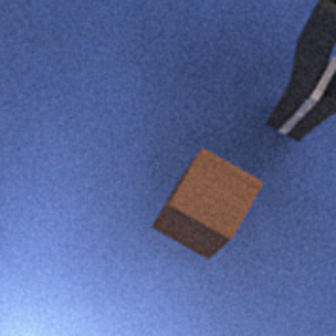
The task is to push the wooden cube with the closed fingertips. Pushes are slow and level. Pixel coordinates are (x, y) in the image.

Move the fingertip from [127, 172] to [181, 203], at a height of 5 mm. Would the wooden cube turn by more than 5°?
No

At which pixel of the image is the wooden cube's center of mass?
[205, 205]

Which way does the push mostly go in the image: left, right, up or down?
right
